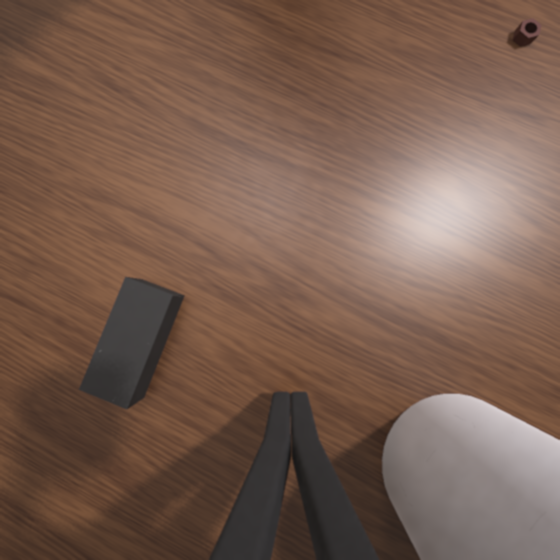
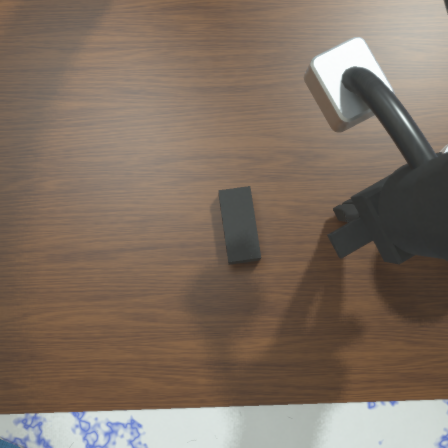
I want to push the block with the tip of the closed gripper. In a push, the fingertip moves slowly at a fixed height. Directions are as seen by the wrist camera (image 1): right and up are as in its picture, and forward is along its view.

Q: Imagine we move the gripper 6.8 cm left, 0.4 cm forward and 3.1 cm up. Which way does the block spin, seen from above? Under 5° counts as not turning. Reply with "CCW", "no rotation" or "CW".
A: CCW

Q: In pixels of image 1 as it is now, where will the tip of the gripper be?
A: [144, 333]

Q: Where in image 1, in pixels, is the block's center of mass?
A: [135, 339]
